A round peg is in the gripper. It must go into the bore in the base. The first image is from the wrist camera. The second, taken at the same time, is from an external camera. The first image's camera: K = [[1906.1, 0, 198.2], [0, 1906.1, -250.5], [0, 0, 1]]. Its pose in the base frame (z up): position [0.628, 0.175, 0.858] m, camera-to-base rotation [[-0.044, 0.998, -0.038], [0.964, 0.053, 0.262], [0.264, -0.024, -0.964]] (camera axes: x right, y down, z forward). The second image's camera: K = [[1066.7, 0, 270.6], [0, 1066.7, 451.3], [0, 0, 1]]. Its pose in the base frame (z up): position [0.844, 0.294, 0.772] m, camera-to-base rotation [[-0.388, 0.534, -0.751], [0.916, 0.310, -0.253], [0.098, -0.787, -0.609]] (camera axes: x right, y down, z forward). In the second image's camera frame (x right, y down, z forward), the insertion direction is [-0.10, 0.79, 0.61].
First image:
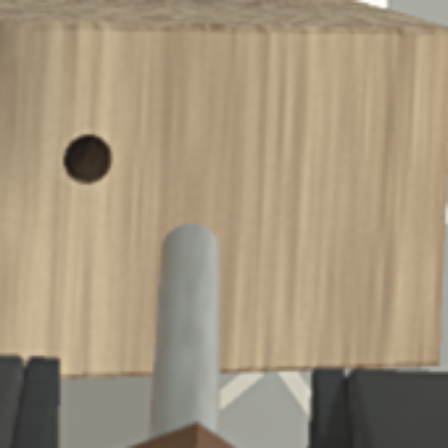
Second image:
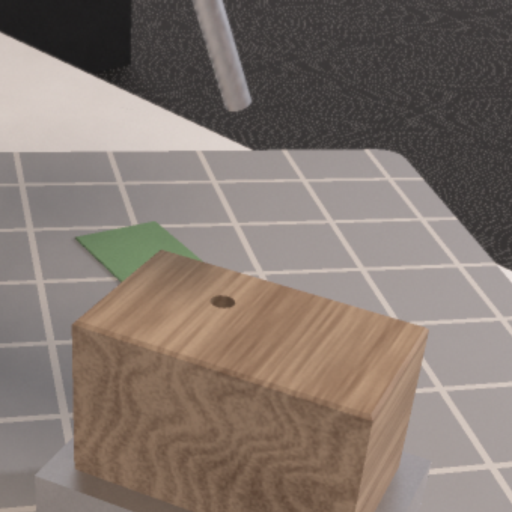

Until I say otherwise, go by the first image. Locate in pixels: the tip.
(190, 251)
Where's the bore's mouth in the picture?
(87, 159)
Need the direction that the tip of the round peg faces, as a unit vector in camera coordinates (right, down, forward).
[0.01, -0.23, 0.97]
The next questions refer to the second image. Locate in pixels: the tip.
(238, 104)
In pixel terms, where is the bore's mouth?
(222, 301)
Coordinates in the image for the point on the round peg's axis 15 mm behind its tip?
(215, 27)
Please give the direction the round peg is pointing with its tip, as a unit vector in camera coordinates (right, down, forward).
[0.25, 0.67, 0.70]
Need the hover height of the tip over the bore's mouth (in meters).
0.0419 m
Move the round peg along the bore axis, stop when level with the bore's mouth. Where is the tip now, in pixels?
(222, 301)
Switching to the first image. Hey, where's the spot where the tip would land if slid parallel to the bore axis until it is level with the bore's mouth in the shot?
(87, 160)
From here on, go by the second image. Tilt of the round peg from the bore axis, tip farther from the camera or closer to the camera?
Farther
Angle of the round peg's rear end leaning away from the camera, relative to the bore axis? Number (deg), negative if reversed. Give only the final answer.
-9
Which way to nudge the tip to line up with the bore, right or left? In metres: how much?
Right, 0.0001 m
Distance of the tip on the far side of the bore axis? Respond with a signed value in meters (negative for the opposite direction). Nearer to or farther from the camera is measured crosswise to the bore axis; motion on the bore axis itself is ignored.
0.0000
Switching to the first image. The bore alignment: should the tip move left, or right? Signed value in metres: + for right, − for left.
0.0000
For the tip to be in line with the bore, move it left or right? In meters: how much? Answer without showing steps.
0.0000 m
